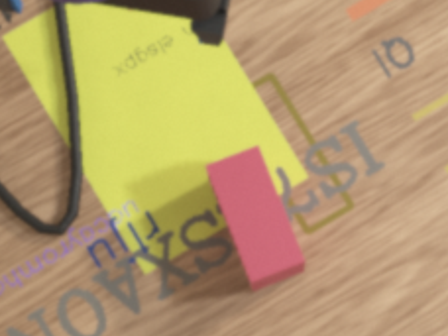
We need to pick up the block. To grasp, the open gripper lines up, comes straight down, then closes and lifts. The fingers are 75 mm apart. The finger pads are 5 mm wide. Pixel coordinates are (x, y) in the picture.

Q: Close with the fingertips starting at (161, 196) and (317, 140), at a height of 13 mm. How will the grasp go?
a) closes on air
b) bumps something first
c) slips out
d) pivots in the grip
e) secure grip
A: e
